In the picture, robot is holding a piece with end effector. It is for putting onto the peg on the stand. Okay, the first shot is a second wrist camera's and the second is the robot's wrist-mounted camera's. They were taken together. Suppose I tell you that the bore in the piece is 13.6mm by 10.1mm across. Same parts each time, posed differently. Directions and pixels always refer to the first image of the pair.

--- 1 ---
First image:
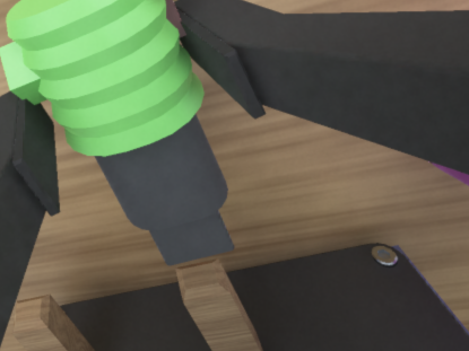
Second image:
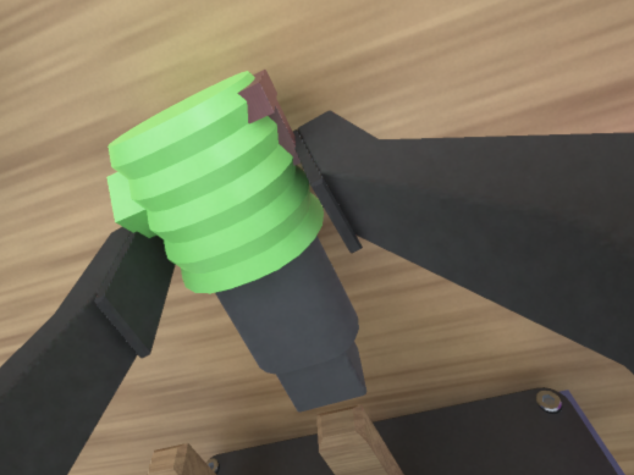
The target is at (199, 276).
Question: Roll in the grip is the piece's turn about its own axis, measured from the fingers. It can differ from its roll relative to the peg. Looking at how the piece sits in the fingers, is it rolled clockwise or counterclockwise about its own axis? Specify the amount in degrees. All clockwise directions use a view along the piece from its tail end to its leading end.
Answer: Clockwise, 7°
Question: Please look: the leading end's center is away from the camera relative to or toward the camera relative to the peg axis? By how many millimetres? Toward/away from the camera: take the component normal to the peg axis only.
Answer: Away, 2.2 mm
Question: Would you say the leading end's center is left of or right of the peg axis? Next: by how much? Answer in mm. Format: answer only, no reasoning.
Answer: Right, 4.0 mm
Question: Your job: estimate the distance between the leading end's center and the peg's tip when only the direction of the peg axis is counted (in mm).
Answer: 12.8 mm

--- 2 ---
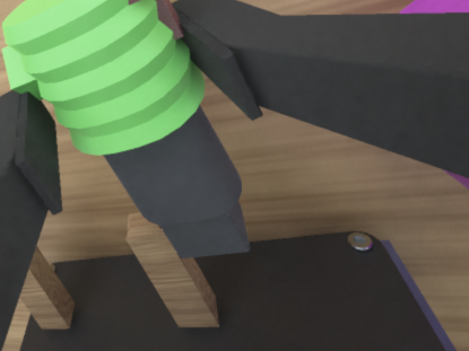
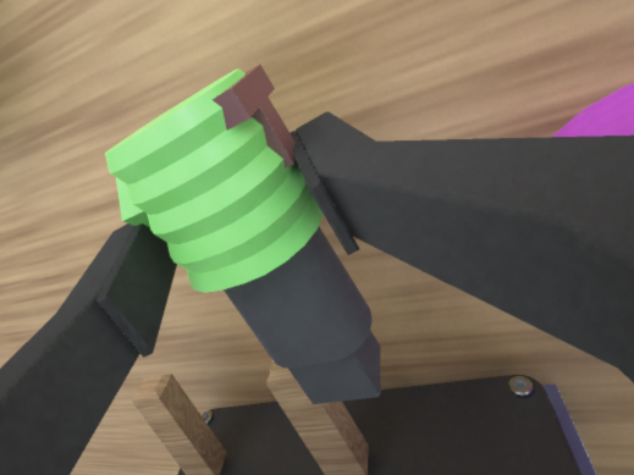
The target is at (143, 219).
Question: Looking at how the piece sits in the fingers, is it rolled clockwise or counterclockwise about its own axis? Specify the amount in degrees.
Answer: Clockwise, 19°
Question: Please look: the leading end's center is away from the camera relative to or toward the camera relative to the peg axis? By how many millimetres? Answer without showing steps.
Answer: Toward, 15.3 mm
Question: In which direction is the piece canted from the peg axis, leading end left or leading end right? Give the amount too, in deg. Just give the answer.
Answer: Right, 2°
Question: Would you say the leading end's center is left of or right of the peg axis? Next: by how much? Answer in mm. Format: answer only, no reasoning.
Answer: Right, 15.4 mm
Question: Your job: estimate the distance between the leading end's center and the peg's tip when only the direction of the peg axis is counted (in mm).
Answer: 1.1 mm

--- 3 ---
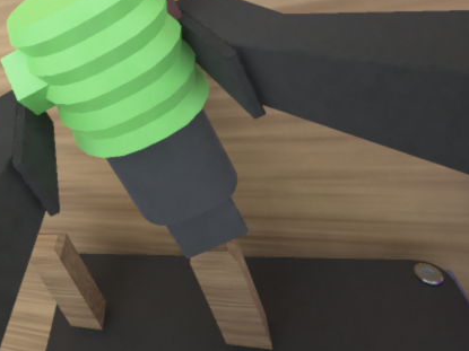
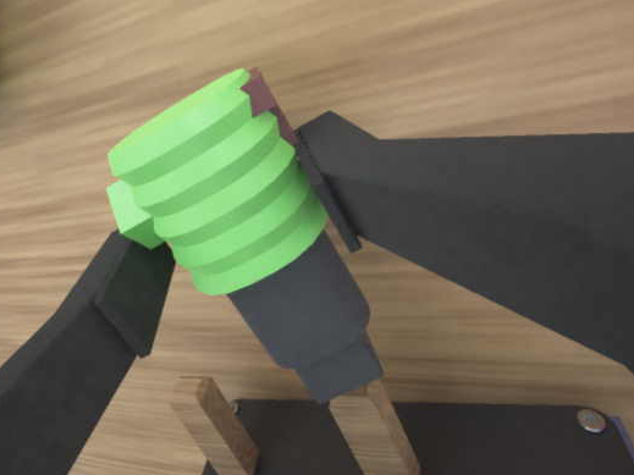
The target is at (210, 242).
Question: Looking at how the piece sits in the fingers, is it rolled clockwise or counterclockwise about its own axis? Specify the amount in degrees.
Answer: 0°
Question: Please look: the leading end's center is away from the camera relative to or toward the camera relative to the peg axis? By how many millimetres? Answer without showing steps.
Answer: Toward, 1.4 mm
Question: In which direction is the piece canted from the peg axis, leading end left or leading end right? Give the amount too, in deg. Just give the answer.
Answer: Right, 6°
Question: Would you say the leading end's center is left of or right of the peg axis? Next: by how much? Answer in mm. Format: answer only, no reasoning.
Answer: Right, 0.9 mm
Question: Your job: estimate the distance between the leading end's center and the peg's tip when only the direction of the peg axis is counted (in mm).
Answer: 9.0 mm

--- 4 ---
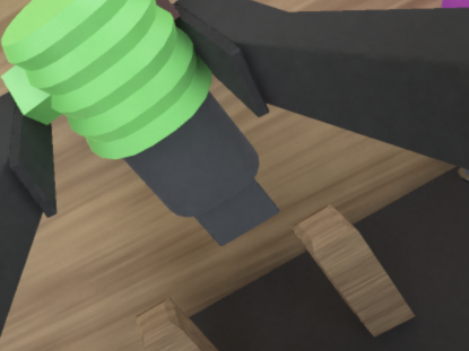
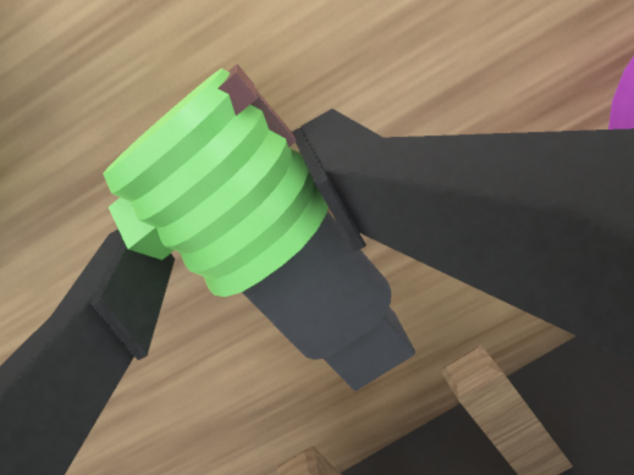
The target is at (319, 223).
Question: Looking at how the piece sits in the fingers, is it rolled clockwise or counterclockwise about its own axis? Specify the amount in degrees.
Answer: 0°
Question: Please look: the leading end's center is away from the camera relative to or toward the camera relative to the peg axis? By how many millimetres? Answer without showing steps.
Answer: Toward, 0.7 mm
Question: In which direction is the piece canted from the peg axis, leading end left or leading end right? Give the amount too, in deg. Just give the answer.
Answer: Right, 2°
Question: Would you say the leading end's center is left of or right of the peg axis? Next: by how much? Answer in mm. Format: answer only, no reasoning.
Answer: Left, 15.6 mm
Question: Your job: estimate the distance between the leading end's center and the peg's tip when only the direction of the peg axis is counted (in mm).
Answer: 19.1 mm
